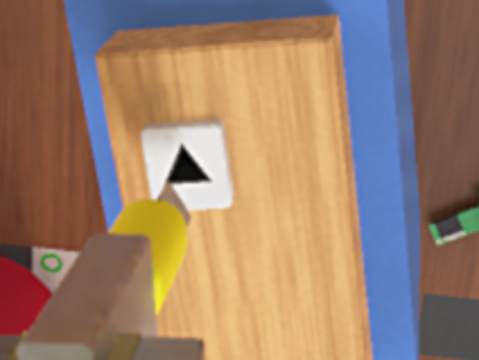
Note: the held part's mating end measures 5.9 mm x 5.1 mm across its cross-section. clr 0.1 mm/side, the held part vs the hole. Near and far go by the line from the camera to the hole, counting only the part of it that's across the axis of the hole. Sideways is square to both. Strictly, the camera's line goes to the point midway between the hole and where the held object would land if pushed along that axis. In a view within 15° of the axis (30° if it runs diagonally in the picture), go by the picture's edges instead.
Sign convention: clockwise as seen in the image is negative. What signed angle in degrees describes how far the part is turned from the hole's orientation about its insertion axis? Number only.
-5
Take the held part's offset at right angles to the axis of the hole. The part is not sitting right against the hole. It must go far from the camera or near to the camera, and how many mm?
Far from the camera, by 1.4 mm.
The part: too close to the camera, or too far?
Too close
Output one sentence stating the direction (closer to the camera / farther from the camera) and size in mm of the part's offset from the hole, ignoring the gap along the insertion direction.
The part is 1.4 mm closer to the camera.
